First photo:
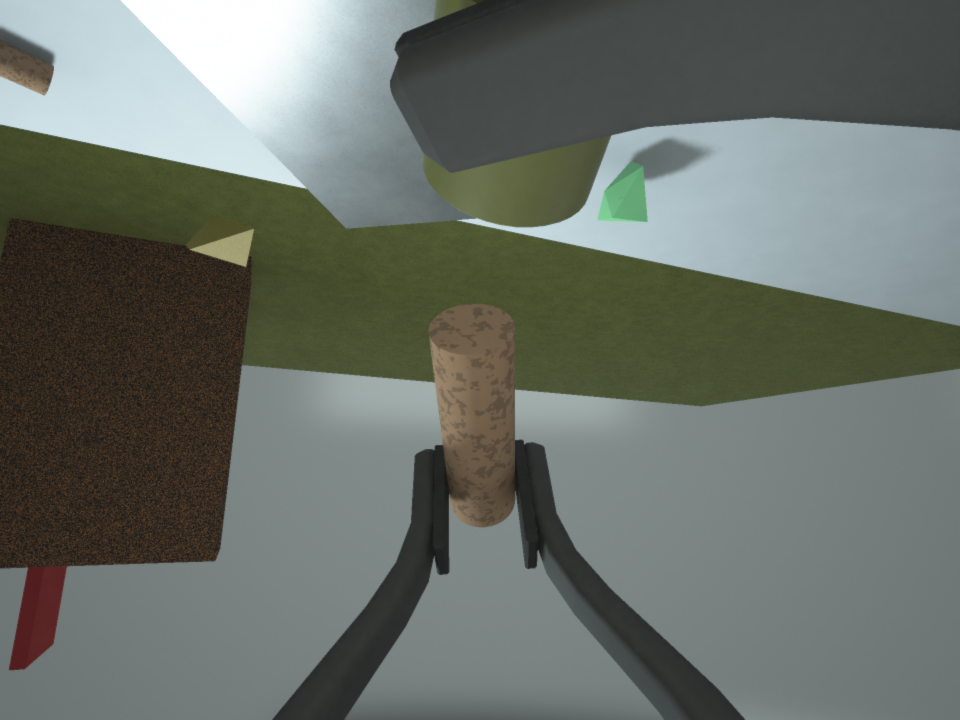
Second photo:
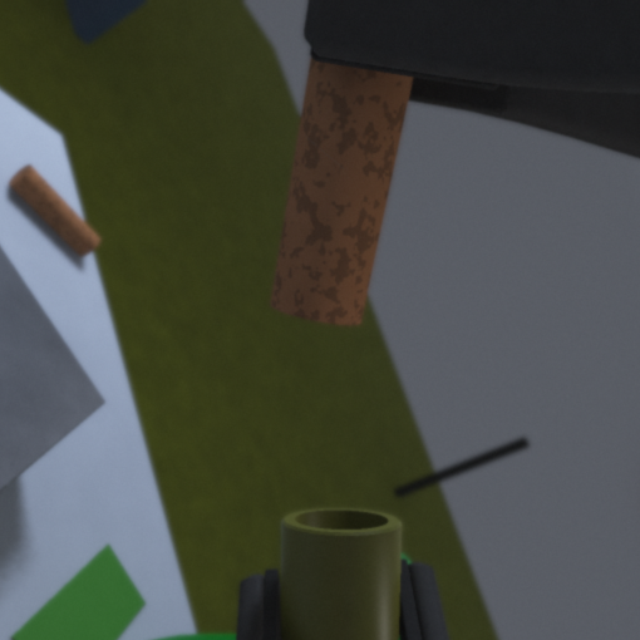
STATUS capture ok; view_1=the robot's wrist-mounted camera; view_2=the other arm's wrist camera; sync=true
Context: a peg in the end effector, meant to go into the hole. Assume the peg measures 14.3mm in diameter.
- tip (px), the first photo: [471, 327]
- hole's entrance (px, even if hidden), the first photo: [506, 174]
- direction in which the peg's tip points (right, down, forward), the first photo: [-0.04, -0.77, -0.63]
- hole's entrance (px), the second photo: [341, 519]
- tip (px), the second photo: [315, 313]
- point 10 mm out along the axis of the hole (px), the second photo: [342, 456]
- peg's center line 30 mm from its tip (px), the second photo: [356, 99]
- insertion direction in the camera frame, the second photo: [-0.02, 0.99, 0.11]
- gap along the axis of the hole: 32 mm
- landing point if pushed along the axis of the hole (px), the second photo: [313, 518]
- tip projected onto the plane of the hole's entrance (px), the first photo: [510, 152]

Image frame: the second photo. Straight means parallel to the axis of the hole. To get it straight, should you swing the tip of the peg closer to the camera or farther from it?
closer

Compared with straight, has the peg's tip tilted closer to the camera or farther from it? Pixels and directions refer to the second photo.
Farther from the camera.

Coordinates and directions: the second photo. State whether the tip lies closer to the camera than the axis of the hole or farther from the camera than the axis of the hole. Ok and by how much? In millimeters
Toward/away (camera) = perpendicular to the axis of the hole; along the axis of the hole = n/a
farther, 1 mm

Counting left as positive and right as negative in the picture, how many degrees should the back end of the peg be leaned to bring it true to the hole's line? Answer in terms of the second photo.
10°
